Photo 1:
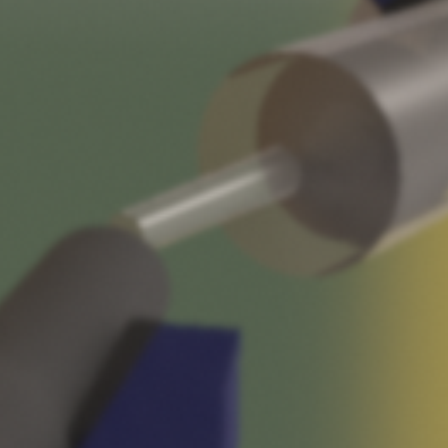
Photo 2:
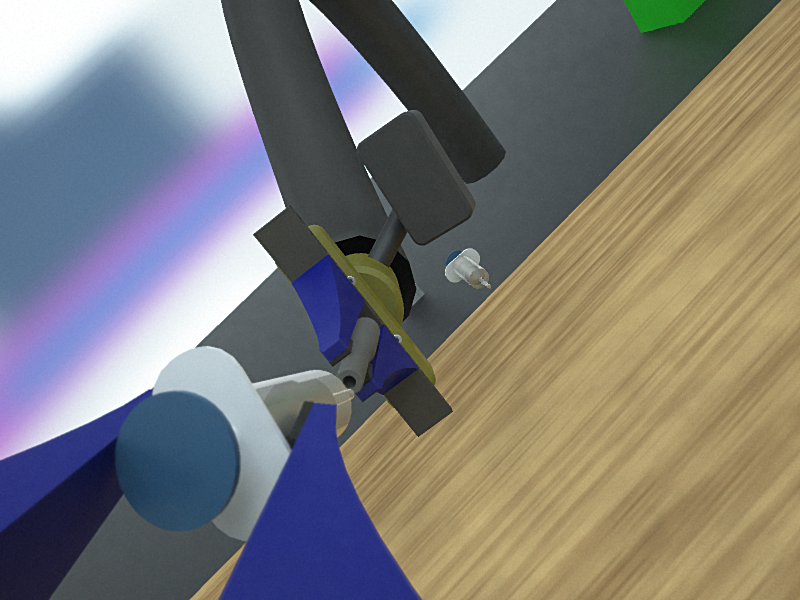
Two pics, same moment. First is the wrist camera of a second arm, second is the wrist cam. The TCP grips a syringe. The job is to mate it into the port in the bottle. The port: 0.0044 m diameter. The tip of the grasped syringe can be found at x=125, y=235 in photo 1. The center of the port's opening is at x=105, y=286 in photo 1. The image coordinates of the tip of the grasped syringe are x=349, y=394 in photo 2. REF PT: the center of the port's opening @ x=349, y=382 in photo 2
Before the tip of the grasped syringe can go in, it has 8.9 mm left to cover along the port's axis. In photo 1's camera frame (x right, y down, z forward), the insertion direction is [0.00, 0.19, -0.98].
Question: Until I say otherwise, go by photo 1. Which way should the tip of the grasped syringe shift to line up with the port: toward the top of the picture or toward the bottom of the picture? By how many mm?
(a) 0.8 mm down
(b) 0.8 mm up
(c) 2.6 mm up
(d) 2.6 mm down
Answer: a

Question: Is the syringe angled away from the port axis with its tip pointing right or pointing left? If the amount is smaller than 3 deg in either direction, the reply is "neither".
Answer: left

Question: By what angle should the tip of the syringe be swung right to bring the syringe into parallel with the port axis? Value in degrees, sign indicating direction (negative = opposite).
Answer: 20
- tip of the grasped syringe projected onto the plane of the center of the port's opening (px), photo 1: x=91, y=275
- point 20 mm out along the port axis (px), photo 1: x=173, y=201
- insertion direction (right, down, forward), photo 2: [0.04, -0.25, 0.97]
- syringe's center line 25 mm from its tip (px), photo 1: x=298, y=163
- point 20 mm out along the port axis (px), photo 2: x=340, y=408
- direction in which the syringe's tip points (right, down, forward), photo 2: [0.26, 0.02, 0.97]
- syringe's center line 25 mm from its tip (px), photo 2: x=317, y=406

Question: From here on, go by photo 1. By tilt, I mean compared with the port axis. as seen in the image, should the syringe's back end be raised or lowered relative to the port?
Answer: it should be raised.
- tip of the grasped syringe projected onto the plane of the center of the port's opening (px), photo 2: x=352, y=383

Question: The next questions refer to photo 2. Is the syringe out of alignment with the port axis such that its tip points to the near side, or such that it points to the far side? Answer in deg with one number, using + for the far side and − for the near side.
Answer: 11

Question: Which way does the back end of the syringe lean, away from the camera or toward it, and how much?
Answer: Toward the camera, 11 degrees.

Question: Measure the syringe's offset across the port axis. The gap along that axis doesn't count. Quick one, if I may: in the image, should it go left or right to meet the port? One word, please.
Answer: left

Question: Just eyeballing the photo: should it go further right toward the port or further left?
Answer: It should go further left.
